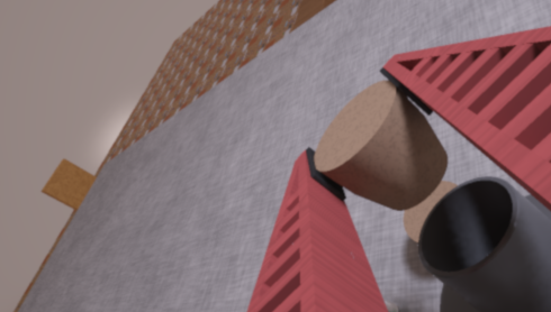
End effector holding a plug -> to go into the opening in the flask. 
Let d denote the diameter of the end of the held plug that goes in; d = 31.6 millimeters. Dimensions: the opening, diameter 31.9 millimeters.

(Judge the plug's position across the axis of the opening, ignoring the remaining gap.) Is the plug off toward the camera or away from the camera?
away from the camera
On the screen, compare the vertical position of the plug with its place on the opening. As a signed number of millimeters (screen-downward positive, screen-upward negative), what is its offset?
-1.3 mm
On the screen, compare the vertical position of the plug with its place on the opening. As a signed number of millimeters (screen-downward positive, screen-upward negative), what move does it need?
+1.3 mm
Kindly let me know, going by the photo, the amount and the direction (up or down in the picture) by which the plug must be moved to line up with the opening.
Down, 1.3 mm
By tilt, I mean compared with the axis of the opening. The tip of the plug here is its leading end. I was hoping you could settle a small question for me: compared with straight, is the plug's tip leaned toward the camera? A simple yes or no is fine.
No
